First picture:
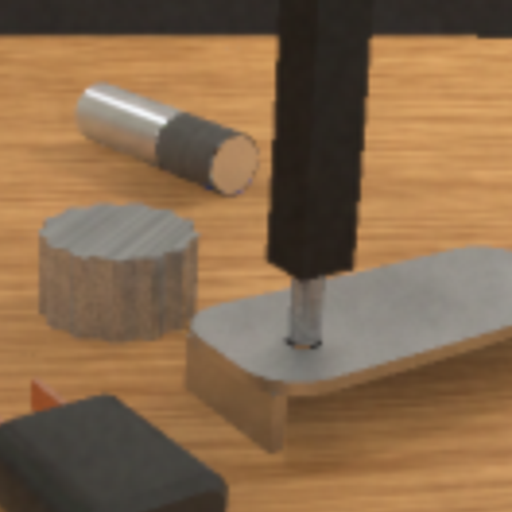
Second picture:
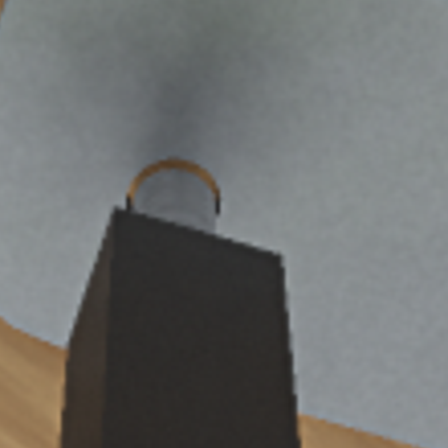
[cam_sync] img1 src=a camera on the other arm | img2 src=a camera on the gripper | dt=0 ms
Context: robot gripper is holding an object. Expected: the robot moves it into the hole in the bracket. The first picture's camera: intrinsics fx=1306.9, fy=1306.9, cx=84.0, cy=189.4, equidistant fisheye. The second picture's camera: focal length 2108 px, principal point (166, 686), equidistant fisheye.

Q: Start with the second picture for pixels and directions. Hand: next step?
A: It's lined up and straight, so push it straight in.

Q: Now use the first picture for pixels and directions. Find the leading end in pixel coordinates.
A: (304, 338)

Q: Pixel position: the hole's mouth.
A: (303, 341)

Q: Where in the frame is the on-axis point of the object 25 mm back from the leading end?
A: (313, 212)

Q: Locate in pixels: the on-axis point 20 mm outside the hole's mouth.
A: (311, 241)

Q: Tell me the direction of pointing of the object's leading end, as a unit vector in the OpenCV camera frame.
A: [-0.01, 0.94, 0.33]

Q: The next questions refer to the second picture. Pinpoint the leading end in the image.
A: (173, 205)

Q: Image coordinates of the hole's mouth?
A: (173, 201)

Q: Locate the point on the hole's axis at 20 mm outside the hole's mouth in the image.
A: (173, 331)

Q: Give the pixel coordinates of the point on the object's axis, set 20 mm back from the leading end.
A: (173, 336)

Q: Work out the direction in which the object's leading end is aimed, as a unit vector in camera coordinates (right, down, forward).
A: [0.00, -0.63, 0.78]

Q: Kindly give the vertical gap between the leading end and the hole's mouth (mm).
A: 0.6

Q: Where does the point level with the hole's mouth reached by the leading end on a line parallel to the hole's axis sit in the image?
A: (173, 201)

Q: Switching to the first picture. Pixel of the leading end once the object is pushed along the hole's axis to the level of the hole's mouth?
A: (303, 341)

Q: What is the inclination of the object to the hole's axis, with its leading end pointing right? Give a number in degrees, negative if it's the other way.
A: 0
